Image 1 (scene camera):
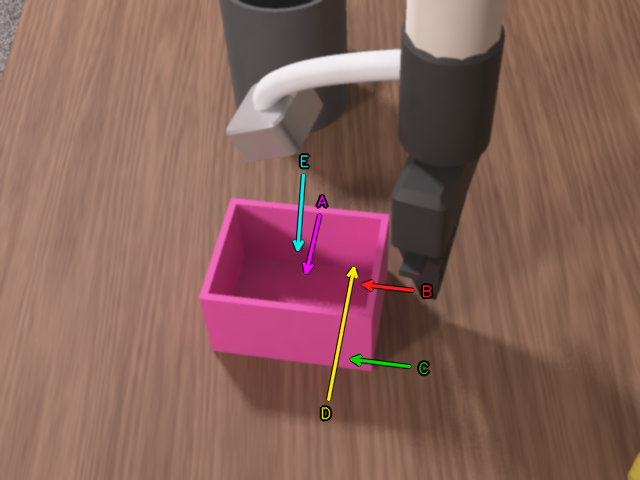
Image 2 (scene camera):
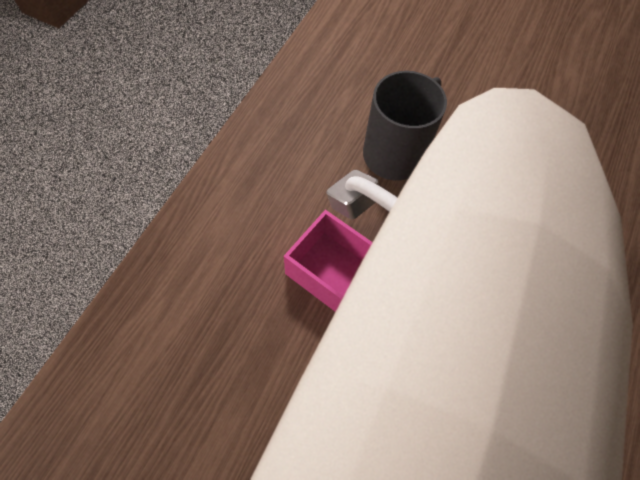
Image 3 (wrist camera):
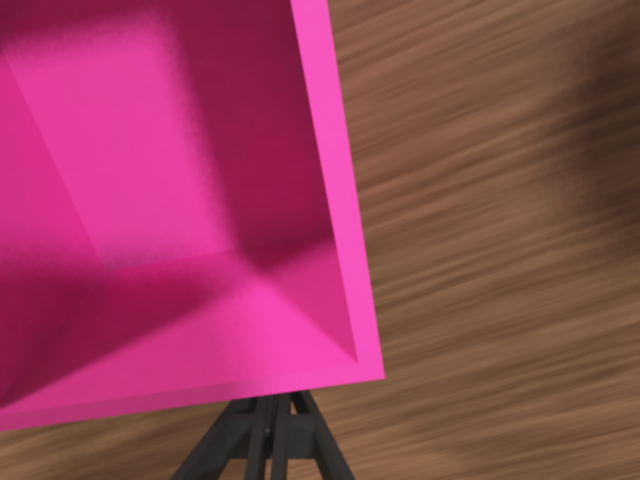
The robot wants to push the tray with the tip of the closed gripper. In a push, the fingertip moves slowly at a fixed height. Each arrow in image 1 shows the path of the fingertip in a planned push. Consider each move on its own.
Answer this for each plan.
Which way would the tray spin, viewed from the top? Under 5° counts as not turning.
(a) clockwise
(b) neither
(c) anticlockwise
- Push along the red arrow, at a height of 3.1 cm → b
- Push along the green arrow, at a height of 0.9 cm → a
